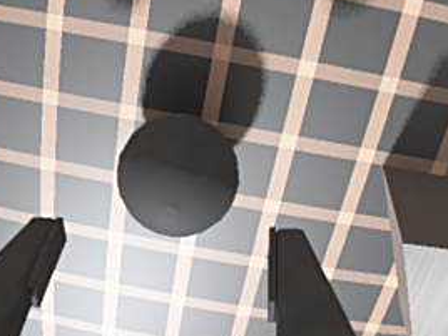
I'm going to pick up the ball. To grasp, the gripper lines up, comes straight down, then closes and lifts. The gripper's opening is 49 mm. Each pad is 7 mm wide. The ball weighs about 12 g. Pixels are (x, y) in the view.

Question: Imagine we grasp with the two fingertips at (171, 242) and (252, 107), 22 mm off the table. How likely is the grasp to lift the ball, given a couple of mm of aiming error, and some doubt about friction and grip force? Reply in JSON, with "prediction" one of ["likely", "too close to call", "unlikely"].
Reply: {"prediction": "too close to call"}
